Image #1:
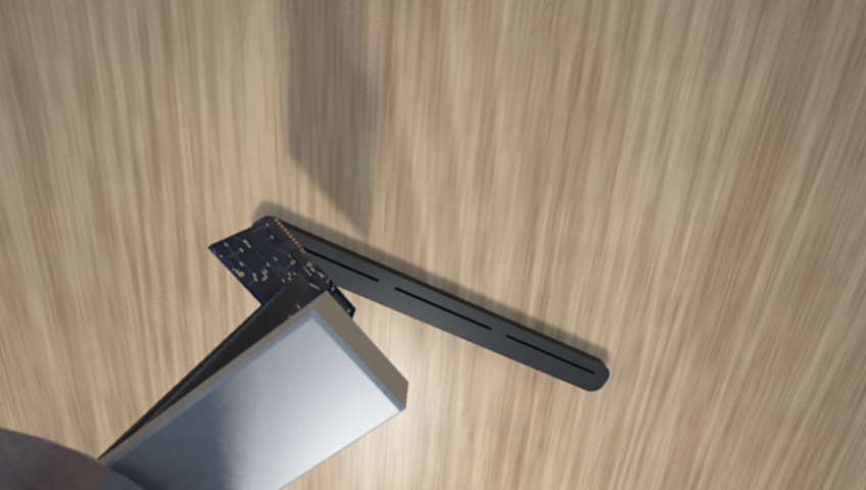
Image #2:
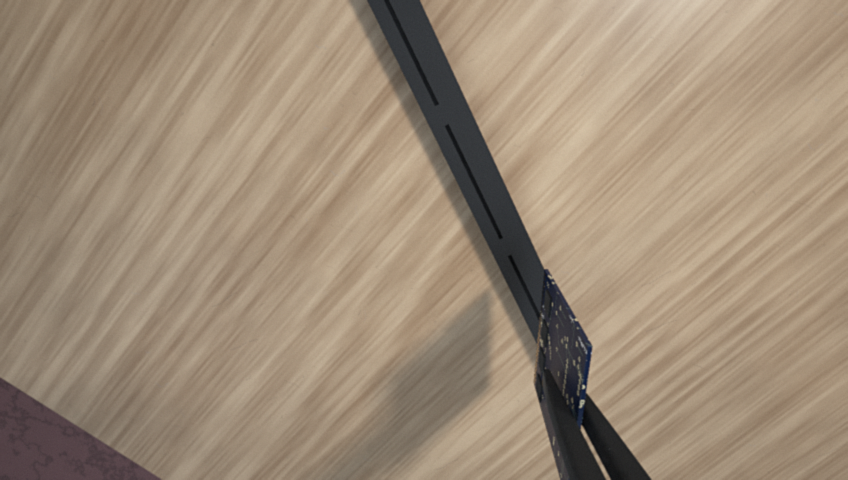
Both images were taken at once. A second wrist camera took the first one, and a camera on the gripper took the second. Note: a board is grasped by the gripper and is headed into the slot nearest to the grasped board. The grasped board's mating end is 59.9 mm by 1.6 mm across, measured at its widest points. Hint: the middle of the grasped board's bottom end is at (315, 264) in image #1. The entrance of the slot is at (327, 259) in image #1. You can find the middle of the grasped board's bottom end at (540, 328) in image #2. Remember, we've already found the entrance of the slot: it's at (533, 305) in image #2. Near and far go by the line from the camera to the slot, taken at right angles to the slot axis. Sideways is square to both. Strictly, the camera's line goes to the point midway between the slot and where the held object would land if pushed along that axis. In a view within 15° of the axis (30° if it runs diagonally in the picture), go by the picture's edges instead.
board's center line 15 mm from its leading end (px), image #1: (308, 273)
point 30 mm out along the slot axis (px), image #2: (551, 334)
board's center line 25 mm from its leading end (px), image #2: (552, 359)
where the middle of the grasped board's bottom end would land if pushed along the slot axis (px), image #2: (530, 310)
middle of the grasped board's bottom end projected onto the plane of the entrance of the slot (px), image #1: (325, 252)
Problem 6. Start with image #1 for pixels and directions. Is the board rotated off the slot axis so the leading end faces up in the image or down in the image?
down
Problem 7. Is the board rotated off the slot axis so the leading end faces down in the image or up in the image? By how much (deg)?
down, 4.4°
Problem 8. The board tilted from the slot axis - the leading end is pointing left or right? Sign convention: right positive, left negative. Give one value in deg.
-2.4
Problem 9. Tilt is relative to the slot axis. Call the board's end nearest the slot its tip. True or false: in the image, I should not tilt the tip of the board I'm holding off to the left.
True
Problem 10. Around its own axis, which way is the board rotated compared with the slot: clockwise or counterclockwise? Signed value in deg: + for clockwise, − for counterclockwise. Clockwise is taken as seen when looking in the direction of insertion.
27.4
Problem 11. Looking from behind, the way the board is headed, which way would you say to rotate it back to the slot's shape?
Counterclockwise.
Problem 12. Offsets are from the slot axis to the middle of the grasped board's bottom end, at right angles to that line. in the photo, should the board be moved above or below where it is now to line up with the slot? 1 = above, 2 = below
2
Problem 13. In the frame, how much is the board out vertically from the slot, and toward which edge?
3.5 mm, toward the top edge
